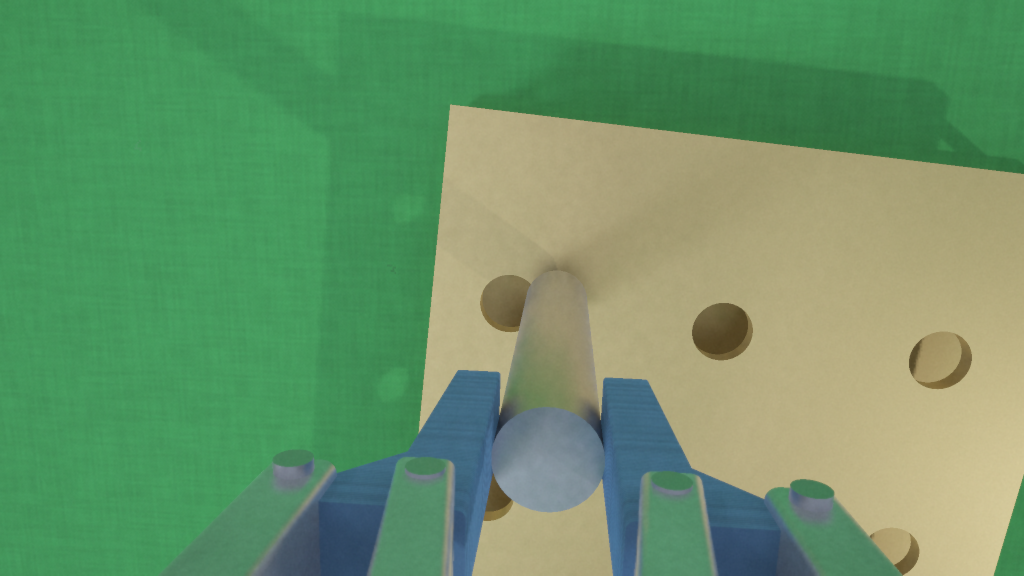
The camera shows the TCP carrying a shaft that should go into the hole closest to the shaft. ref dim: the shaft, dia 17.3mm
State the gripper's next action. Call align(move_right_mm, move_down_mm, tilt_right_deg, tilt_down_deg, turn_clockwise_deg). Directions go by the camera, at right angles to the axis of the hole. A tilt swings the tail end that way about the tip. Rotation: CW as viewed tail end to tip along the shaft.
align(-13.9, 3.0, 0, 0, 0)
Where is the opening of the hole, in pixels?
(509, 303)
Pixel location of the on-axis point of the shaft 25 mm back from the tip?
(555, 323)
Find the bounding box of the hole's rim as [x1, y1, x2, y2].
[480, 274, 539, 332]
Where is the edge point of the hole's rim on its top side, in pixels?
(509, 274)
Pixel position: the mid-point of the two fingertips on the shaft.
(550, 412)
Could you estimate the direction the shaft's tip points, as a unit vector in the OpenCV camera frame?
[0.07, -0.22, 0.97]
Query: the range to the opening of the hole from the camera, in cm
22.1 cm
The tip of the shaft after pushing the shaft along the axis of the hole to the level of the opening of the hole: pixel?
(556, 294)
